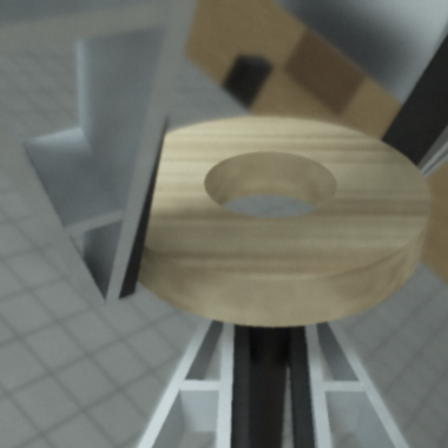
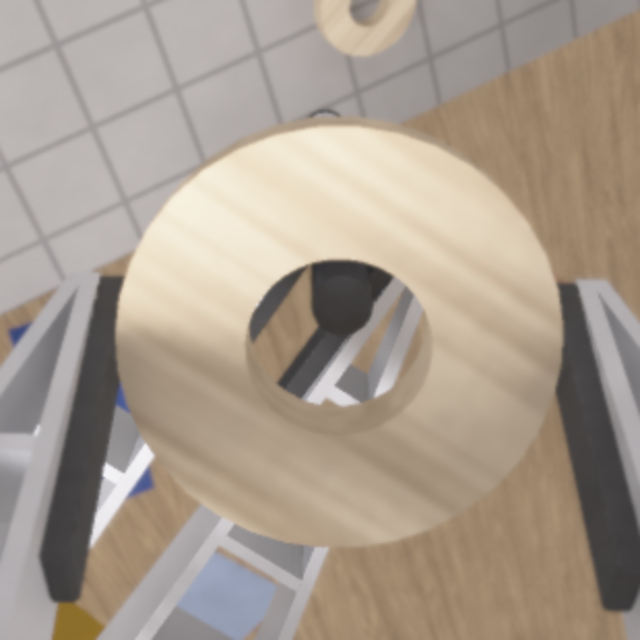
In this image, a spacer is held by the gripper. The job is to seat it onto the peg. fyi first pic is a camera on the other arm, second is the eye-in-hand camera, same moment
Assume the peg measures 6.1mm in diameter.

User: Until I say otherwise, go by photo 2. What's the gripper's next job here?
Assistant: It's lined up and straight, so slide it straight on.
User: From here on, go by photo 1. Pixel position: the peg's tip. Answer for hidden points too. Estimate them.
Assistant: [272, 262]
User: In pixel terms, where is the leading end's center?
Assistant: [268, 226]
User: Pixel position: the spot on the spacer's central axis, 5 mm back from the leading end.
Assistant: [270, 193]
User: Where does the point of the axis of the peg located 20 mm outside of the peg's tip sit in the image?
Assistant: [277, 123]
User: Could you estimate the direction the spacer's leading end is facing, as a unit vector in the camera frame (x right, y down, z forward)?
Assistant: [-0.01, 0.78, 0.63]
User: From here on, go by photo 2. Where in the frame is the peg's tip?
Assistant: [342, 305]
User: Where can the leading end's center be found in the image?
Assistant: [336, 324]
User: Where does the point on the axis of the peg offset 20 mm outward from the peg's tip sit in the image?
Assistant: [349, 382]
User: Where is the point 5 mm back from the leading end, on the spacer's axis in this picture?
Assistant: [338, 342]
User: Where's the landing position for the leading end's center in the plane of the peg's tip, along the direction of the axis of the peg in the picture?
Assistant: [335, 305]
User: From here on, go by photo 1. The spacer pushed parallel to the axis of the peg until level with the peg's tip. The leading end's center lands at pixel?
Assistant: [267, 263]
